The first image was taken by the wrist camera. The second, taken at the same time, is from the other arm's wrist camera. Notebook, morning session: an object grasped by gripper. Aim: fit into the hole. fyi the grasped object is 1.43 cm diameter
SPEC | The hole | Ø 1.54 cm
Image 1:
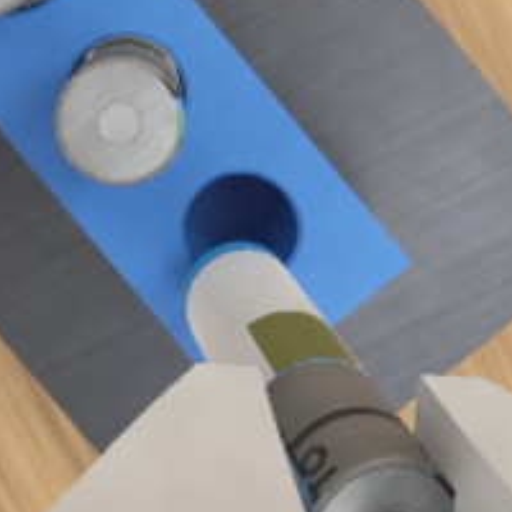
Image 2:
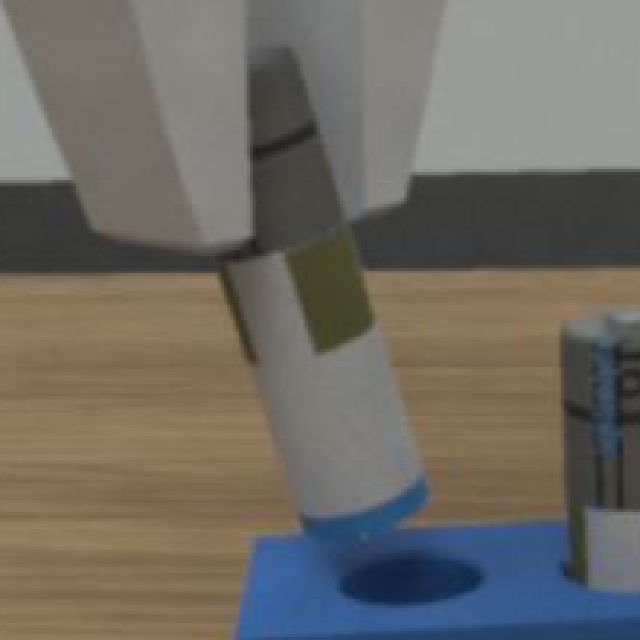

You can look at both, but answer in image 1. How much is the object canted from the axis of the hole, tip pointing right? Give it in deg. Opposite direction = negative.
-8.7
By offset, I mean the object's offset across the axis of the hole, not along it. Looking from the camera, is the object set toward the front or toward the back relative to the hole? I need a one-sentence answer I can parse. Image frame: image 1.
It is set toward the back.
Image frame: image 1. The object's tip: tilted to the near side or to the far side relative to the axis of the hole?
near side
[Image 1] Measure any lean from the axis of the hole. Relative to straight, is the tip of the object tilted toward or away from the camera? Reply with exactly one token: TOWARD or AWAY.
TOWARD
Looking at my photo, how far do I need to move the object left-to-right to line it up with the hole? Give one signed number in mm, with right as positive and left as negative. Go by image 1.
+2.9 mm
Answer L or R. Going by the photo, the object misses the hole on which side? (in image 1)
L
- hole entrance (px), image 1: [241, 231]
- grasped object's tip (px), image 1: [235, 293]
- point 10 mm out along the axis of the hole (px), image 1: [247, 250]
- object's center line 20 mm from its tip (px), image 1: [281, 367]
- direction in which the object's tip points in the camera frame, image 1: [-0.17, -0.18, 0.97]
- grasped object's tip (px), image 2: [366, 512]
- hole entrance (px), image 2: [410, 577]
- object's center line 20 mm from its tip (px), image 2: [312, 343]
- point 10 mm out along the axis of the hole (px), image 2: [404, 488]
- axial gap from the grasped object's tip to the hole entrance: 5.8 mm
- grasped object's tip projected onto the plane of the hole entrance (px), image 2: [370, 562]
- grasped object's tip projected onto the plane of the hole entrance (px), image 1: [232, 280]
